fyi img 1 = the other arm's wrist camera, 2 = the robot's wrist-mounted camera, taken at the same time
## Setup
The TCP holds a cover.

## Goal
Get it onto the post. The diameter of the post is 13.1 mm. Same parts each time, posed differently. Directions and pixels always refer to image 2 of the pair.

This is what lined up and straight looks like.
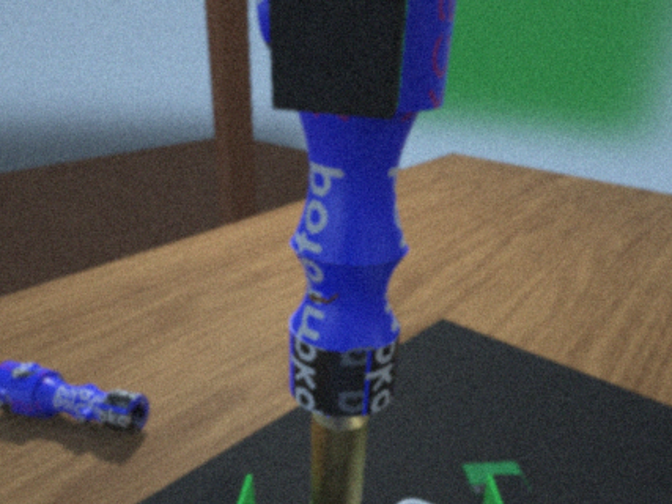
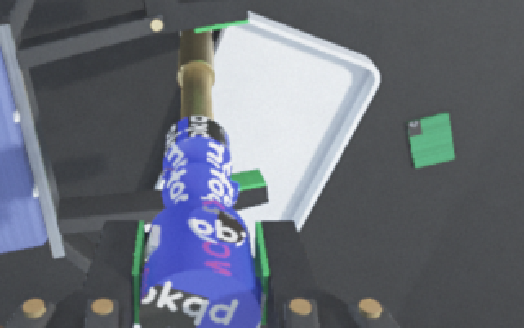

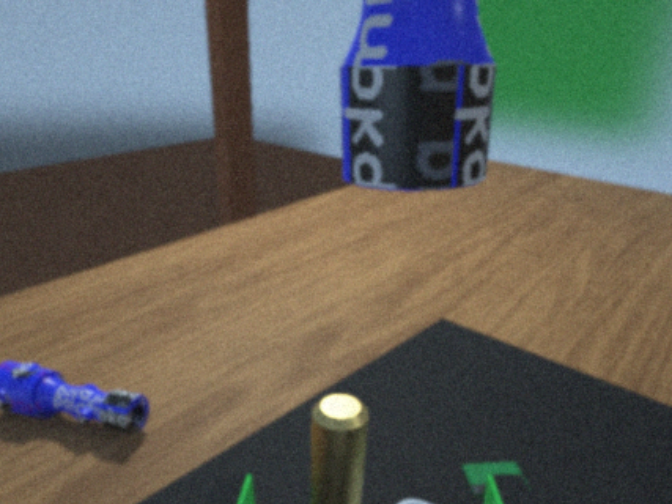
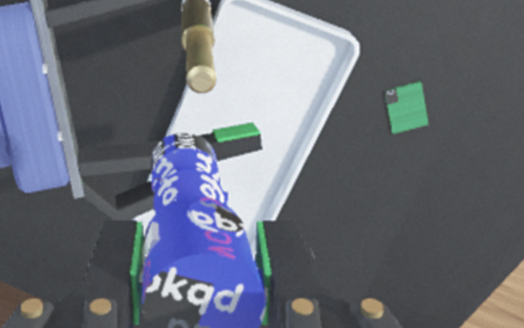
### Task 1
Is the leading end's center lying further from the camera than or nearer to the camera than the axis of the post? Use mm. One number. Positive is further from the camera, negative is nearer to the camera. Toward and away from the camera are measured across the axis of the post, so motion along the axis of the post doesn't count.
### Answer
11
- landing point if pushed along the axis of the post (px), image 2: (183, 105)
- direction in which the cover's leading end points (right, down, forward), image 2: [-0.06, -0.32, 0.95]

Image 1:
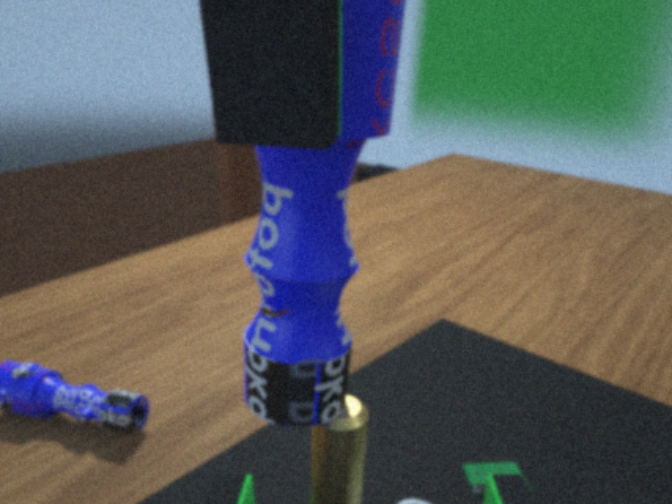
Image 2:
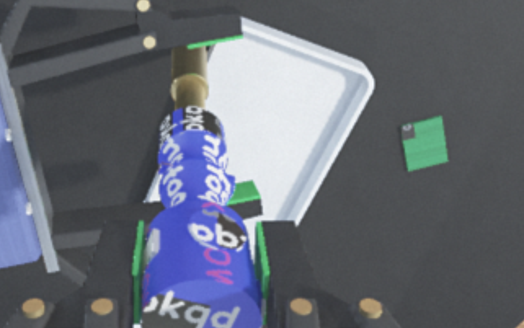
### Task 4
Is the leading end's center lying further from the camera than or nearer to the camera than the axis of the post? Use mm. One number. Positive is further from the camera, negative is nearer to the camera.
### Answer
-11
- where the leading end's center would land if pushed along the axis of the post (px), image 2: (192, 134)
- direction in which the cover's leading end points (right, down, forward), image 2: [-0.02, -0.48, 0.88]

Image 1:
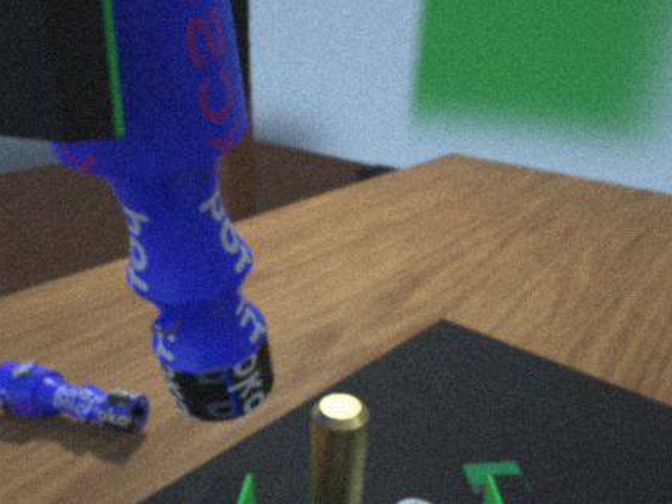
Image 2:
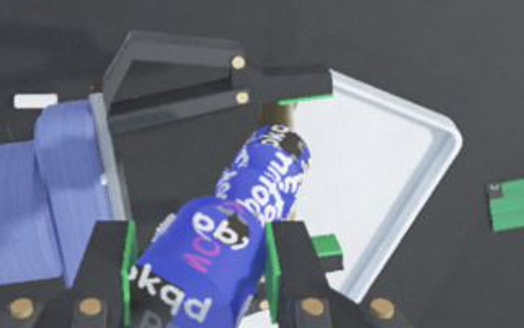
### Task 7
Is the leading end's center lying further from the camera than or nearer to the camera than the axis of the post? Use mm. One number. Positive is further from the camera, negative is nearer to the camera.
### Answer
-27
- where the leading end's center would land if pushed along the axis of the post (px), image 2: (278, 151)
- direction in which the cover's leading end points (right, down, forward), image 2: [0.39, -0.36, 0.85]

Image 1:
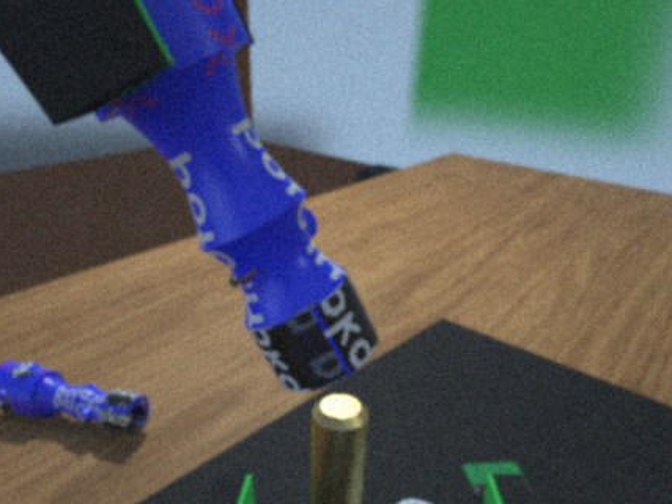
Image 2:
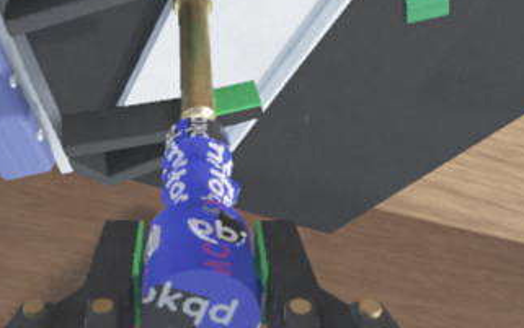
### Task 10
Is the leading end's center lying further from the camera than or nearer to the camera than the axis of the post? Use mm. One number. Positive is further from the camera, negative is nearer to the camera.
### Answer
-3
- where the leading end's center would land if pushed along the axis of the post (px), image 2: (196, 117)
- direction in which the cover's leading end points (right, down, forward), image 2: [0.01, -0.42, 0.91]

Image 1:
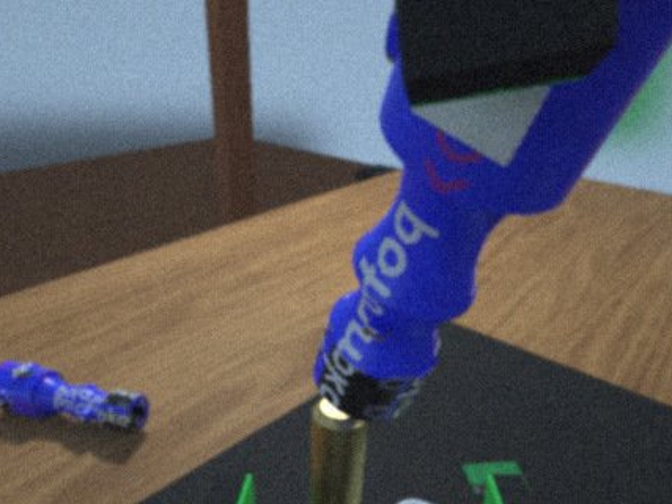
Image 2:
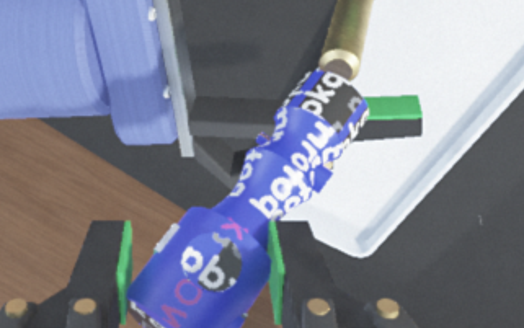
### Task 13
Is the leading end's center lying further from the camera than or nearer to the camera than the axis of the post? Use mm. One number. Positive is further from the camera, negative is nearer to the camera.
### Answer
5
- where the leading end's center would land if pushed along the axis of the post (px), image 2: (338, 83)
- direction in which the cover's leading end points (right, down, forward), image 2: [0.59, -0.69, 0.42]
